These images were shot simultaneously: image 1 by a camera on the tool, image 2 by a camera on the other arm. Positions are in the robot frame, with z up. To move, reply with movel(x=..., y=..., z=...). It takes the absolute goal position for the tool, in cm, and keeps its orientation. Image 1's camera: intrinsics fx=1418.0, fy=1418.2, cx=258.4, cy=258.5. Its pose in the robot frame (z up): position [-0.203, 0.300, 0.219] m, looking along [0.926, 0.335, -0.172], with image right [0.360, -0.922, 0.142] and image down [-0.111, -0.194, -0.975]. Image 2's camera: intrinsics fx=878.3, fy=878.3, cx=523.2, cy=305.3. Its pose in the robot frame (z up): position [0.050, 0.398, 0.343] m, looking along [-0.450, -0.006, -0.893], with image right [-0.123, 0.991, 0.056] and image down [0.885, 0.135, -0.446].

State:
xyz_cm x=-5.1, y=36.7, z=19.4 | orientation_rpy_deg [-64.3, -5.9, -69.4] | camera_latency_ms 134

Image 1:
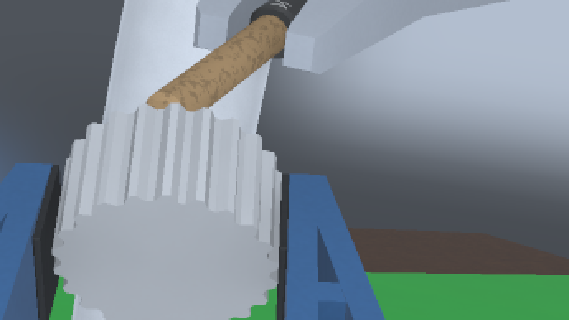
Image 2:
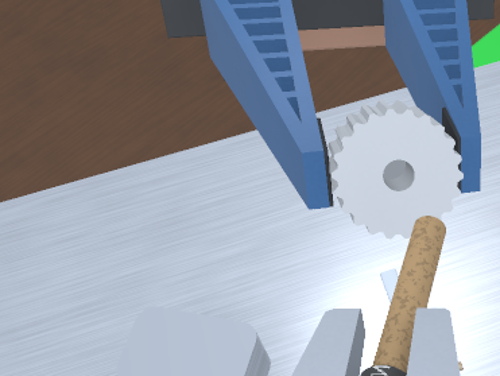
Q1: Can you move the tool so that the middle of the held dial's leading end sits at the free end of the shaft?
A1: movel(x=-3.7, y=37.6, z=20.0)
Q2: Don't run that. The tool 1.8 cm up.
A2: movel(x=-5.1, y=36.7, z=21.2)
